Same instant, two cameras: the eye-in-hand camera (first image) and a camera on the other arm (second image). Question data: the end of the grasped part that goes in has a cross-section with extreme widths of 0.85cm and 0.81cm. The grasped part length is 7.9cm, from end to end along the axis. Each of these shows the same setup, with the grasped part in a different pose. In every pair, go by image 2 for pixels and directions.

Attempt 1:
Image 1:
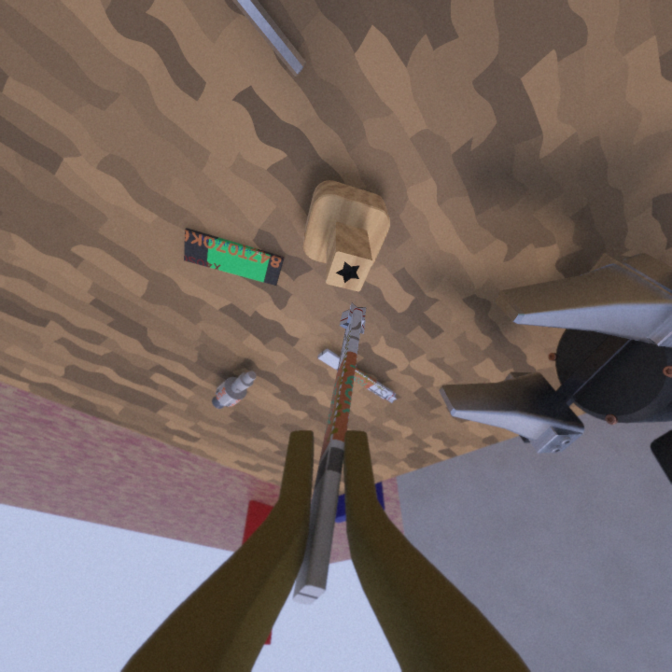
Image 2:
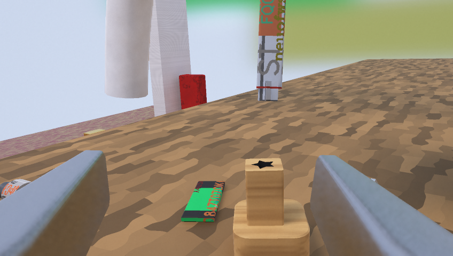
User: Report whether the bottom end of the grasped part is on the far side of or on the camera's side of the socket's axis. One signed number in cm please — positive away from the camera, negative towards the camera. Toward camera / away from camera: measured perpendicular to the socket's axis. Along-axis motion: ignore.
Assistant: 0.0

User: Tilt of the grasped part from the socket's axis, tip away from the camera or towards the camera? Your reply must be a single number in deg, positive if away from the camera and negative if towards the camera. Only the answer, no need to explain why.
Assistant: -11

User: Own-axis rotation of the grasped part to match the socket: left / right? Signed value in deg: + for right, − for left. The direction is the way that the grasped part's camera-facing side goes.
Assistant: 0

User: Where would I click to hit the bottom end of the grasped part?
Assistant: (268,101)

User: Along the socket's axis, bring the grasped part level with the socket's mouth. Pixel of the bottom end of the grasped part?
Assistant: (269,164)

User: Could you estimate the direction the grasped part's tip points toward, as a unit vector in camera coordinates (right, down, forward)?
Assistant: [-0.03, 1.00, 0.07]

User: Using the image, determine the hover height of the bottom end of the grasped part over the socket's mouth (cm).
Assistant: 2.8

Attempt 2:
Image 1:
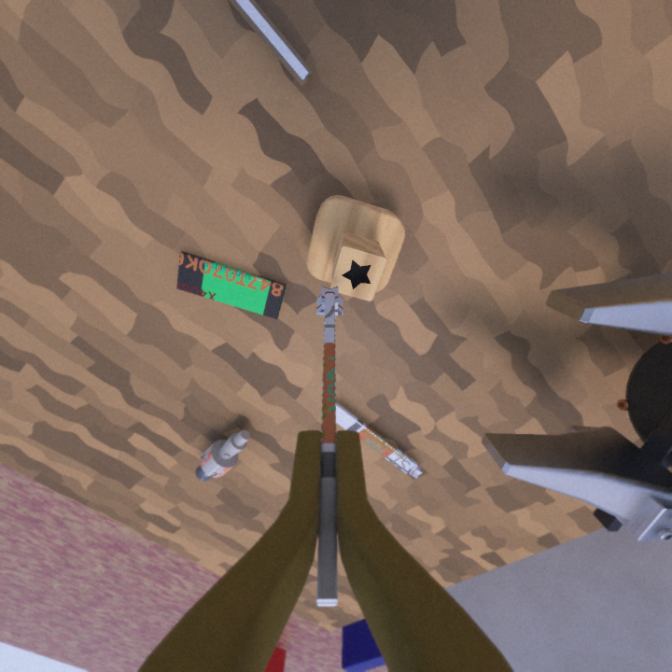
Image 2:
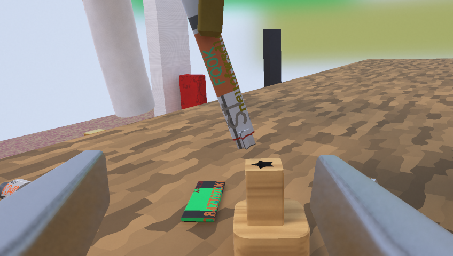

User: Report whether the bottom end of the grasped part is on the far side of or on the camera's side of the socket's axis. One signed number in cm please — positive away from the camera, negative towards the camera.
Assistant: 0.8

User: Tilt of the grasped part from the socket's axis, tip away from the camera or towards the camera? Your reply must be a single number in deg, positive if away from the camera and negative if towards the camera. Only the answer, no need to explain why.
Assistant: 7

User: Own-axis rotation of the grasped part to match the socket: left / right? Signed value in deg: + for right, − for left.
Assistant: -14

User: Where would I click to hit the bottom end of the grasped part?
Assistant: (247,145)

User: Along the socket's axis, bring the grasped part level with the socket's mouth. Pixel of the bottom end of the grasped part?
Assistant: (247,158)

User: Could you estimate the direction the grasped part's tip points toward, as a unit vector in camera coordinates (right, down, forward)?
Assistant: [0.33, 0.89, 0.32]

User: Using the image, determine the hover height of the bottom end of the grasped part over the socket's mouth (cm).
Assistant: 0.6

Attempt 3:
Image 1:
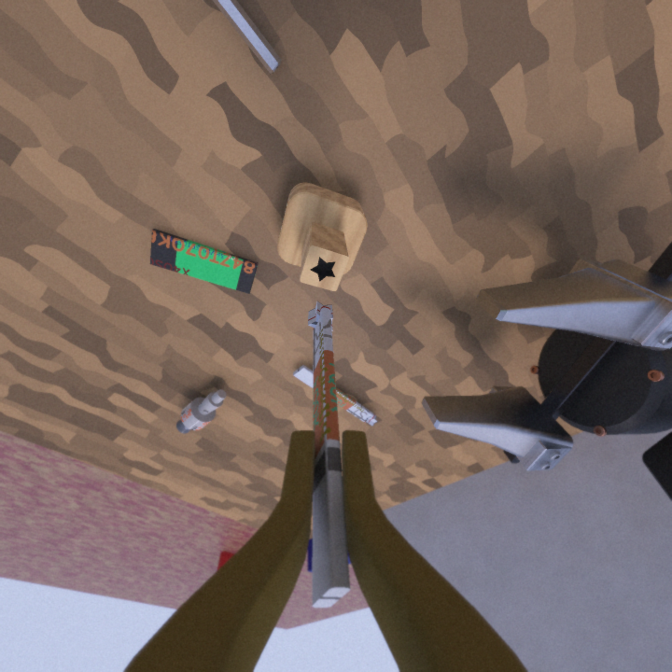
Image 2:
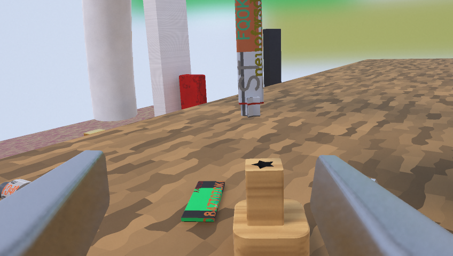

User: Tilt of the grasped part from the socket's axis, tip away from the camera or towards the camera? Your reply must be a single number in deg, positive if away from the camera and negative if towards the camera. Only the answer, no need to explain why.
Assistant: 0

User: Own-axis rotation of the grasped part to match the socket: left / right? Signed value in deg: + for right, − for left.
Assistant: 0

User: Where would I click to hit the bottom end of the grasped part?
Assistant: (251,115)

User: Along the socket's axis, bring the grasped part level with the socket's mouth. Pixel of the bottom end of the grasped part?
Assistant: (253,164)

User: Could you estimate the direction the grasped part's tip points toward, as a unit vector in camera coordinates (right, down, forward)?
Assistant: [0.05, 0.97, 0.24]

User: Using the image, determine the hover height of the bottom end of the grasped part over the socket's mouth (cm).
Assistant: 2.2

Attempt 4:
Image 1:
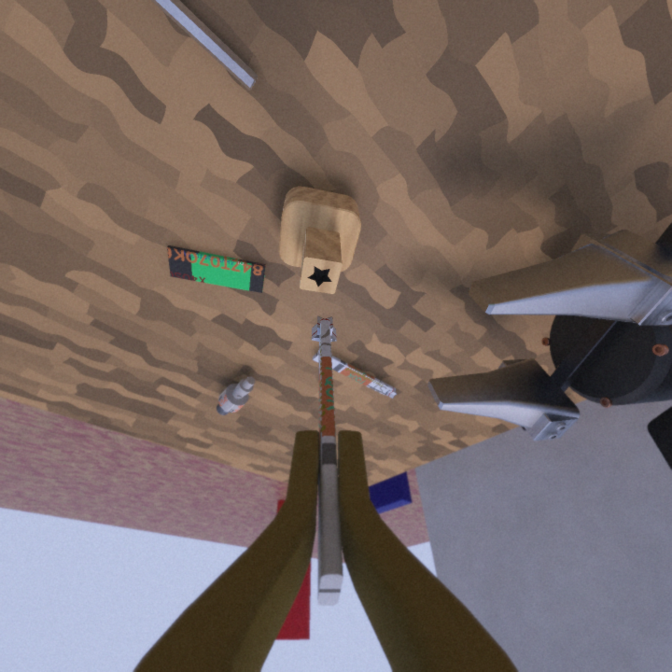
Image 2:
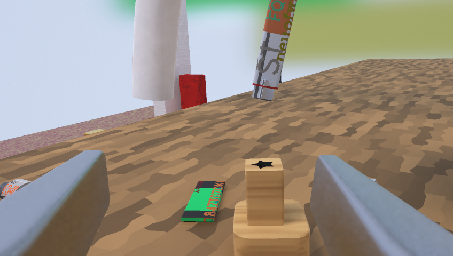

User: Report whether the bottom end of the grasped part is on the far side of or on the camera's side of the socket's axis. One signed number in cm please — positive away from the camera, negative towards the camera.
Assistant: -0.1

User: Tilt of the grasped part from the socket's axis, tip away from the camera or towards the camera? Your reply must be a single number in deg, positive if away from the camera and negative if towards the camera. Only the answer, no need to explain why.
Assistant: -3

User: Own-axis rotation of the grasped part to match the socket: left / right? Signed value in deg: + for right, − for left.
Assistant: -6

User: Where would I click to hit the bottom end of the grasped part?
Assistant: (262,99)

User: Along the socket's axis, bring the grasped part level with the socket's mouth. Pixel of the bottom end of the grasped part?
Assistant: (263,165)

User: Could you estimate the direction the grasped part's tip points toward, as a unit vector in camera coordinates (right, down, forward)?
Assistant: [-0.18, 0.96, 0.22]

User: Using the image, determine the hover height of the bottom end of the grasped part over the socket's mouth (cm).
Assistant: 2.9
